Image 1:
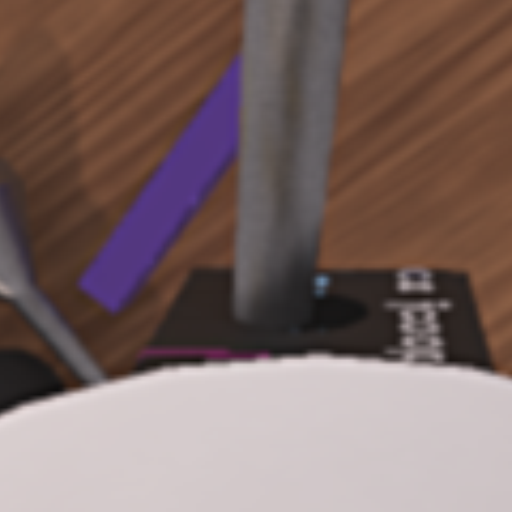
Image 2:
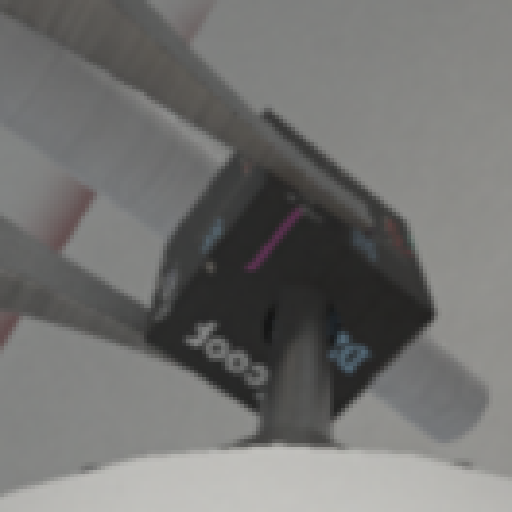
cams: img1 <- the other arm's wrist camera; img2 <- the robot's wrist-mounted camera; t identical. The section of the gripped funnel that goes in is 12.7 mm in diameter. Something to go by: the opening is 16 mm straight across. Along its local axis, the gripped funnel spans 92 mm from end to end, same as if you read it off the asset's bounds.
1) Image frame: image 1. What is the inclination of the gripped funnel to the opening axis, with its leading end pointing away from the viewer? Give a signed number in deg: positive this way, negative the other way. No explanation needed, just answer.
1
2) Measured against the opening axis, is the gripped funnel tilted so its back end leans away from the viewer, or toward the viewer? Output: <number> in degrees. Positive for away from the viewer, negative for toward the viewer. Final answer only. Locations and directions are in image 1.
-1
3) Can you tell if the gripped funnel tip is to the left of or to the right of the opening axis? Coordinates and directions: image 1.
Left
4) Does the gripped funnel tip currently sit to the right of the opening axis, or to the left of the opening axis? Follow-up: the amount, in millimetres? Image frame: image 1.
Left, 4.7 mm
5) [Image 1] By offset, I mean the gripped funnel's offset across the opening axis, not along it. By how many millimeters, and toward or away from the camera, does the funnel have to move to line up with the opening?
3.1 mm away from the camera.
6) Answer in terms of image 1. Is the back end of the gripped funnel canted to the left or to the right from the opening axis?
Right
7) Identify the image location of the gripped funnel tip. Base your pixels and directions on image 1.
(272, 314)
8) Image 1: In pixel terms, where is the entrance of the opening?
(308, 311)
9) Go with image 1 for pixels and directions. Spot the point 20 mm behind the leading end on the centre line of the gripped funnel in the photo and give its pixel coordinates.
(284, 158)
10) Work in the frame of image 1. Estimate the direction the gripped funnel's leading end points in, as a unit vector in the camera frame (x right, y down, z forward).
[-0.09, 0.90, 0.42]
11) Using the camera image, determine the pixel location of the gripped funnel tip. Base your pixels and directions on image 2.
(302, 304)
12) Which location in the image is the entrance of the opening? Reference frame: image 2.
(302, 328)
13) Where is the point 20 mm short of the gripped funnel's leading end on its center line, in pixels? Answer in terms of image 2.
(298, 358)
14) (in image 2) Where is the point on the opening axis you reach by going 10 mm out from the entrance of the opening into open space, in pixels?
(303, 351)
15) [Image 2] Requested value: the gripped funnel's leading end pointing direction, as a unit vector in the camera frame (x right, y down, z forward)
[0.05, -0.66, 0.75]
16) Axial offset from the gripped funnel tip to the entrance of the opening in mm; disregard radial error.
0.7 mm
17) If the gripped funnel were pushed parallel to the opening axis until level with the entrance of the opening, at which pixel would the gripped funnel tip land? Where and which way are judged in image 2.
(302, 303)
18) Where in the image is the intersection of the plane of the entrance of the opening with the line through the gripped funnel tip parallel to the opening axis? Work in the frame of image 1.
(272, 319)
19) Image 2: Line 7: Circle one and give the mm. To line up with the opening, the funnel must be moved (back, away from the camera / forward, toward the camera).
Back, away from the camera, 5.7 mm
